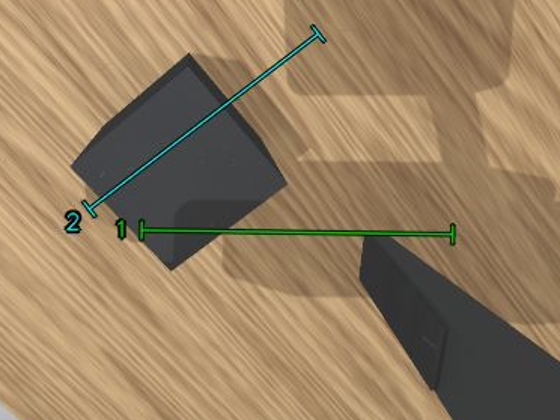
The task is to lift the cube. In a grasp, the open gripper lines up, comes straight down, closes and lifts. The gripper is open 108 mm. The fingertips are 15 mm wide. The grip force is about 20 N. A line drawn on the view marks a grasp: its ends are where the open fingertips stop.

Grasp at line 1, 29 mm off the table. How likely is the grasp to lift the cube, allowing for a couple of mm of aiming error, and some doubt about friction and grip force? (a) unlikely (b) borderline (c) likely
a
